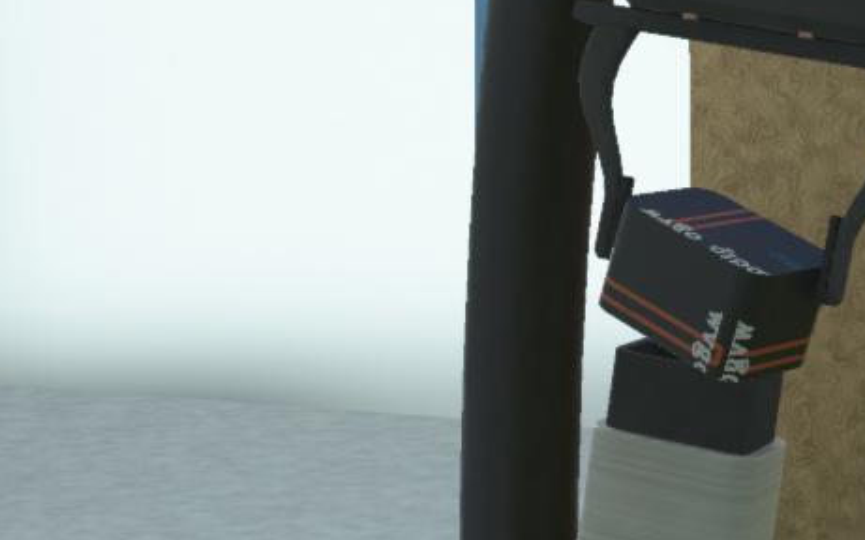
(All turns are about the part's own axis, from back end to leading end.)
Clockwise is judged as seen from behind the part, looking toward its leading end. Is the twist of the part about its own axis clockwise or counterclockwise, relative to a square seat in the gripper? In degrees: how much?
Clockwise, 19 degrees
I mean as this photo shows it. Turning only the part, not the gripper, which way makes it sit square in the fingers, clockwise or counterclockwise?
Counterclockwise
